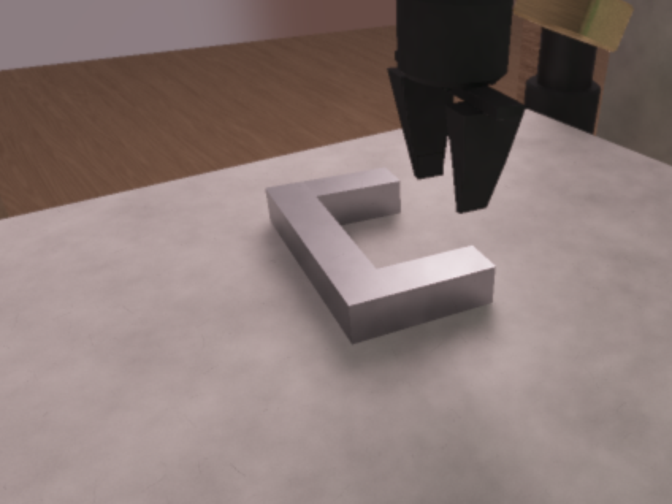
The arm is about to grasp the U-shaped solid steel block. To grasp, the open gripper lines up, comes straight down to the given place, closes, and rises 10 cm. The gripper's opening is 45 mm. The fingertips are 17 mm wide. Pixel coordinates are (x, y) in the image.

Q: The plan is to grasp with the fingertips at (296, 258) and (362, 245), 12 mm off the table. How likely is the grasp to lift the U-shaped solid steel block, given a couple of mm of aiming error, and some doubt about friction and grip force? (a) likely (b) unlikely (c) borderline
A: c
